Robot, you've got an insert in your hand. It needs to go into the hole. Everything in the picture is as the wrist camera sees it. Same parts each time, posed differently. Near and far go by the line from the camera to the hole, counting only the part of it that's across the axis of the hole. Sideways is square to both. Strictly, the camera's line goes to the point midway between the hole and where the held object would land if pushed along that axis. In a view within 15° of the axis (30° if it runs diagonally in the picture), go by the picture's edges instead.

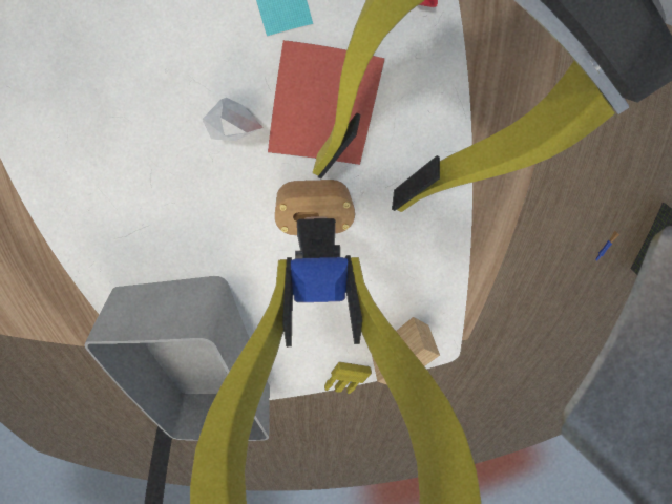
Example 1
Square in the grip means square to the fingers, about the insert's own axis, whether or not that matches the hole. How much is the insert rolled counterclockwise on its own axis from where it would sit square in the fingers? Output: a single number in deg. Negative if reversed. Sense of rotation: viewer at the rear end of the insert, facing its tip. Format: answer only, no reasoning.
0
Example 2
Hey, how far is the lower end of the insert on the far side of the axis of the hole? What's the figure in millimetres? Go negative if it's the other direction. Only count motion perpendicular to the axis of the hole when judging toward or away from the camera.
-3.3
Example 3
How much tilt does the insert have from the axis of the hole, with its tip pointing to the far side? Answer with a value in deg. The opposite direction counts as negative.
0
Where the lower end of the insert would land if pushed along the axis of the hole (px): (314, 210)

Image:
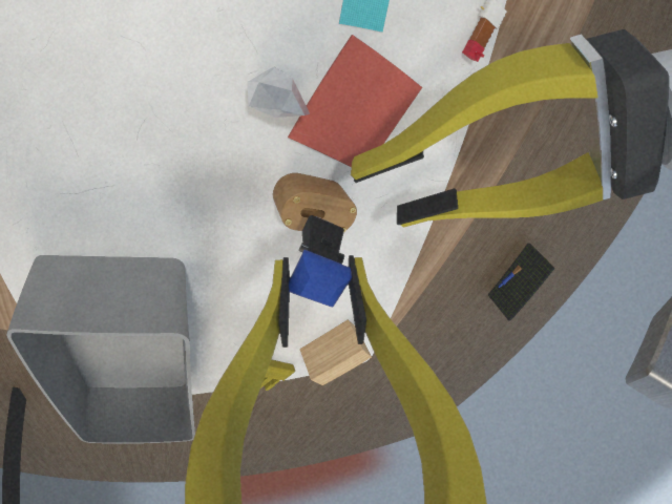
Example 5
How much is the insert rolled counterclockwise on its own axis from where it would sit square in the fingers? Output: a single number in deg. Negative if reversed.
-24
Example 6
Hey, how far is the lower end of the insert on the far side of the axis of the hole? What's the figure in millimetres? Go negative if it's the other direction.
2.4
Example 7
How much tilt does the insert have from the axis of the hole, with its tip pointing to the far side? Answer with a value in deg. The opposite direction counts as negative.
16
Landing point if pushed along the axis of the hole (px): (318, 214)

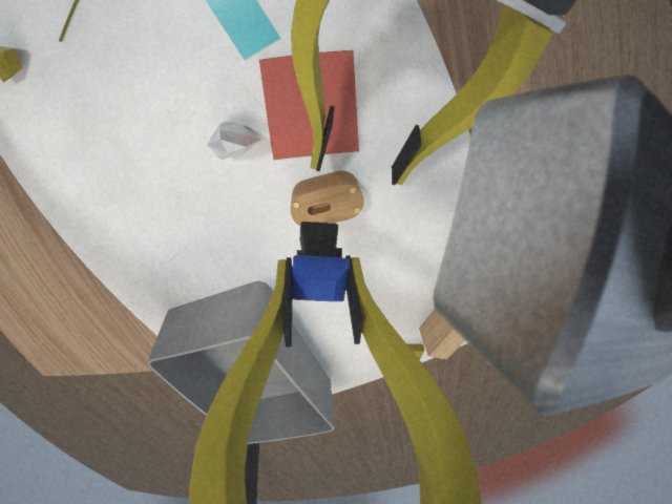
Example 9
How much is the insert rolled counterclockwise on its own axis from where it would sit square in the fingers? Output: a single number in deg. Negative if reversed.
-5
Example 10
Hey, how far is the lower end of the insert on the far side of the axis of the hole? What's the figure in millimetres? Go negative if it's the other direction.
-4.4
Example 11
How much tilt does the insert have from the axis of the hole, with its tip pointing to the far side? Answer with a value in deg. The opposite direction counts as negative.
3
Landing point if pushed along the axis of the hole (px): (317, 202)

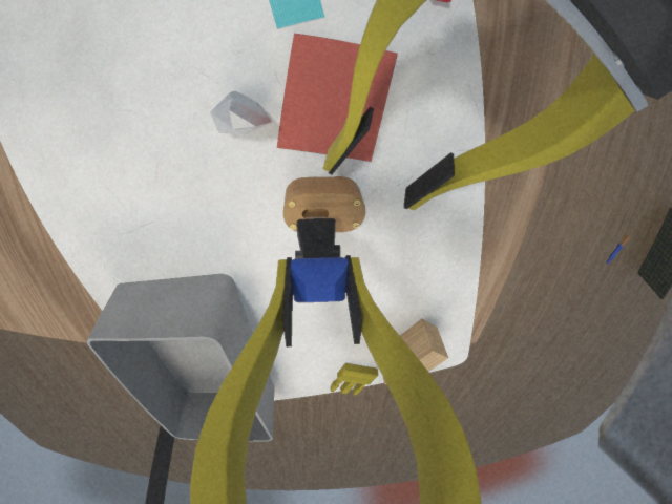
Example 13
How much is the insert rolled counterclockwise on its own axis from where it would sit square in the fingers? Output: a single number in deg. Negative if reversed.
0
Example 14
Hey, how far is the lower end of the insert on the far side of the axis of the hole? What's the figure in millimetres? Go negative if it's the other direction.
0.0
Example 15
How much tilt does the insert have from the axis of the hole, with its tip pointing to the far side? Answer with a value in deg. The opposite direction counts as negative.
0
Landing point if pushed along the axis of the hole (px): (315, 214)

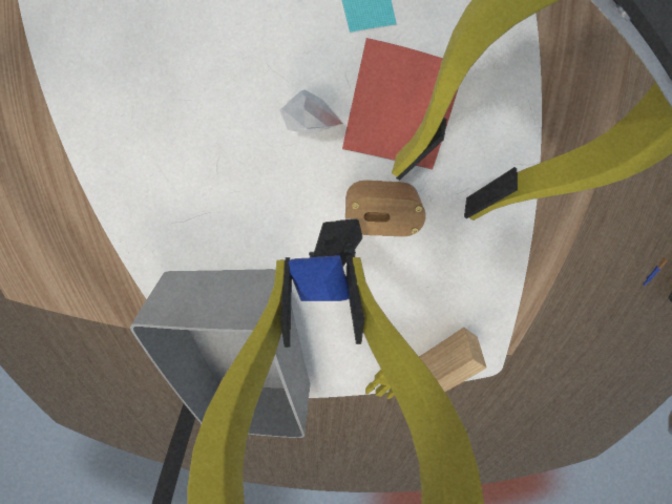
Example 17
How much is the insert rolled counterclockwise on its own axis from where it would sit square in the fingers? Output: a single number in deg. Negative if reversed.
16
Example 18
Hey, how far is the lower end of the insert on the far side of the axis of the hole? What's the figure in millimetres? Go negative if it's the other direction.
-3.4
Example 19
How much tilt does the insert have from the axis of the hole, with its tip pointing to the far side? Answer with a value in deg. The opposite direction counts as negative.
2
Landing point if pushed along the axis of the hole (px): (346, 213)

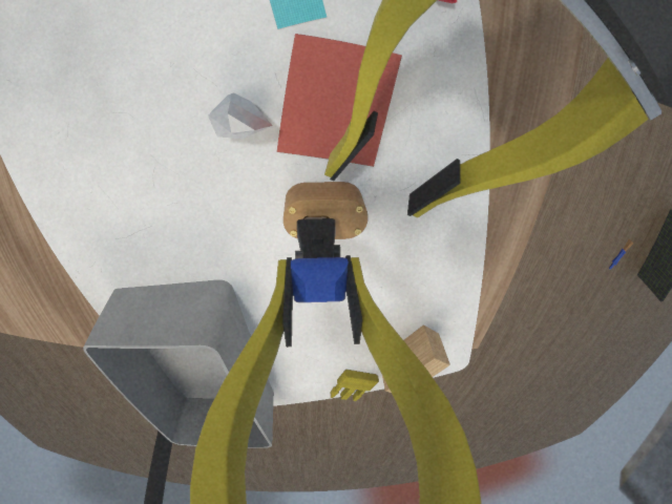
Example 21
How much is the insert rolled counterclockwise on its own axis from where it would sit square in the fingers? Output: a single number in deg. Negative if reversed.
0
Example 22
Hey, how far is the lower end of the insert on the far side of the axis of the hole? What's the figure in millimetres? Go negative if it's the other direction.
-0.3
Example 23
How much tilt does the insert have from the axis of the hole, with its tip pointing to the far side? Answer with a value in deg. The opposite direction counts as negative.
0
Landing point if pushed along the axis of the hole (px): (315, 220)

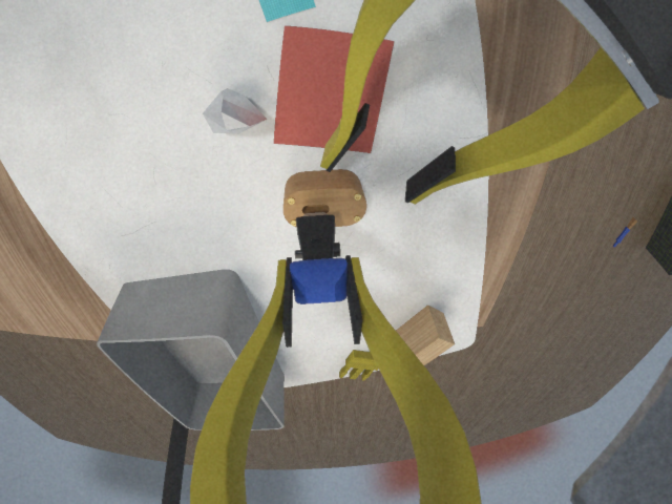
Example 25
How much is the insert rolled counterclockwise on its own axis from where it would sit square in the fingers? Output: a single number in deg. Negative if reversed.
3
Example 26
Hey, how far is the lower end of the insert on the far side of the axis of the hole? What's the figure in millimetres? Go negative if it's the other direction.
0.1
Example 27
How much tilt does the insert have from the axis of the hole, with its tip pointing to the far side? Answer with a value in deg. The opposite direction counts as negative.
0
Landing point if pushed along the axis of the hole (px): (314, 210)

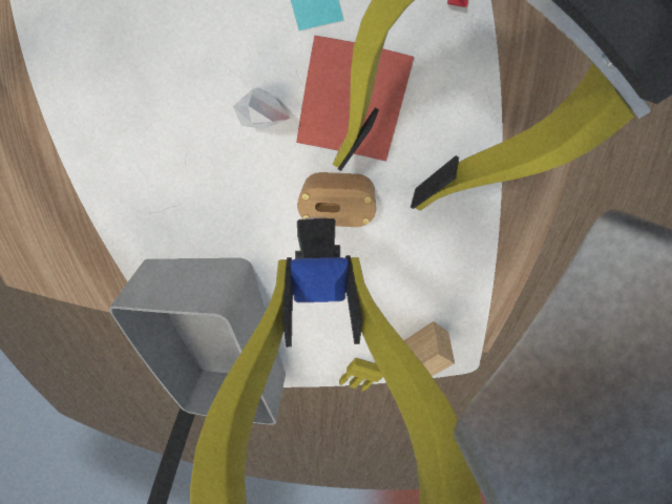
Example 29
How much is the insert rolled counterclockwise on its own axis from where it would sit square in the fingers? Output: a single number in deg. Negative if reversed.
0
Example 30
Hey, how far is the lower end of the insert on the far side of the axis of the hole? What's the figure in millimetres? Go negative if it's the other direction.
-0.4
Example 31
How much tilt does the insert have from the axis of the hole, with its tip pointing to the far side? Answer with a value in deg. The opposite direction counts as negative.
2
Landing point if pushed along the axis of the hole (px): (319, 205)
